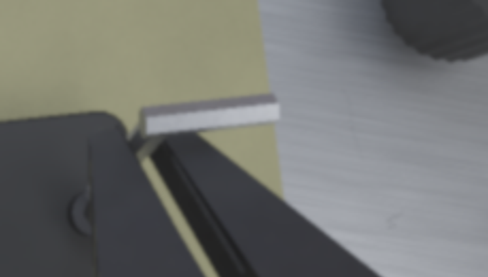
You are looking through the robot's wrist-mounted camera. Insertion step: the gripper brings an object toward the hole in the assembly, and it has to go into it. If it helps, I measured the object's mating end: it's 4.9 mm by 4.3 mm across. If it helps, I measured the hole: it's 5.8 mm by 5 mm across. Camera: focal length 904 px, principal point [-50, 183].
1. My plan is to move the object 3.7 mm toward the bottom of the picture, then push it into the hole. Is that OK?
No. Tilt the object's rear end 9.9° toward the bottom of the picture, pivoting on its tip. Then make that move, and slide it straight in.

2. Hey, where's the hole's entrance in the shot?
[96, 212]

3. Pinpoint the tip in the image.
[96, 194]

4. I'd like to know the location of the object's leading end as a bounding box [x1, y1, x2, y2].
[85, 184, 107, 205]

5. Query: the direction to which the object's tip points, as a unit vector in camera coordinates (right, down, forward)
[-0.03, 0.23, 0.97]

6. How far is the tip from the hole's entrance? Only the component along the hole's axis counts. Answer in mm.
Unclear when looking along the axis: about 0 to 13 mm. A look from the side would help.

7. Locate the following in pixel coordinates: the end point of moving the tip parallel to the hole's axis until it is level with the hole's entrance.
[95, 194]
